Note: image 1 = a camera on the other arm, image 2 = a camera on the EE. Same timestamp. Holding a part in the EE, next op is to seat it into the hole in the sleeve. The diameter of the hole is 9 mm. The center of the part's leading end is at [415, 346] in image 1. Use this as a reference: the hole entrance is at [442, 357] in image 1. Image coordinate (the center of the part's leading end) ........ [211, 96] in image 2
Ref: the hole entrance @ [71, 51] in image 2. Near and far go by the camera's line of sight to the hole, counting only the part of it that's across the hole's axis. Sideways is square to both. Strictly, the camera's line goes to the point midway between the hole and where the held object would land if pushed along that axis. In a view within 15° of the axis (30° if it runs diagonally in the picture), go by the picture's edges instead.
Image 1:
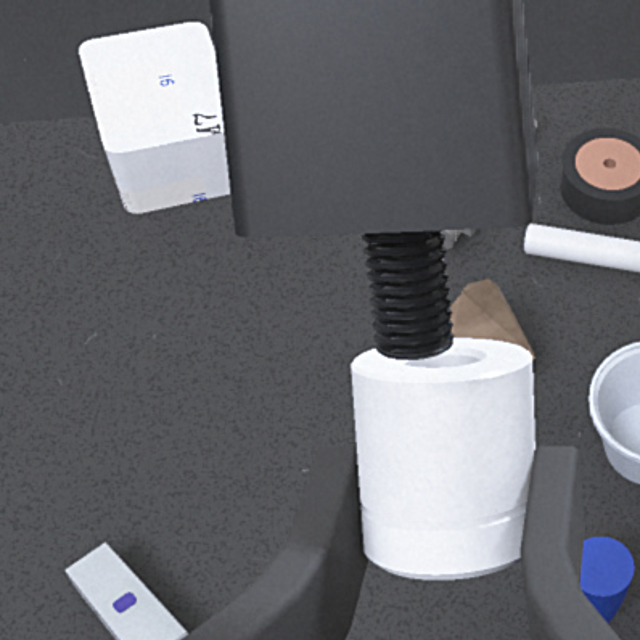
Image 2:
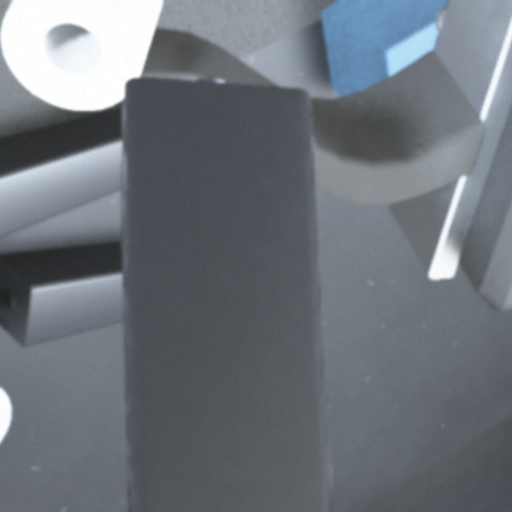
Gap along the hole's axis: 6.2 mm
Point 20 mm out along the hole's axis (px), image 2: [44, 123]
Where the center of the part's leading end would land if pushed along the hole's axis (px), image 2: [216, 75]
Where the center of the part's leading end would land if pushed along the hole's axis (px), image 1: [418, 407]

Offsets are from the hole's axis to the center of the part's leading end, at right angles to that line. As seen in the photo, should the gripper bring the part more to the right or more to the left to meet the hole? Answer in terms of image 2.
It should bring it more to the left.

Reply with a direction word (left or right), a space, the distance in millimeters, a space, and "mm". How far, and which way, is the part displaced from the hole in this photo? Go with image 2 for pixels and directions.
right 21.4 mm

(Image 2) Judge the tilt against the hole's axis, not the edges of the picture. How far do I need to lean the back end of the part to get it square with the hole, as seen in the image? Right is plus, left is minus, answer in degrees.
-9°
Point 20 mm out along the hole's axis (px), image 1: [433, 184]
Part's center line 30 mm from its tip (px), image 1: [384, 37]
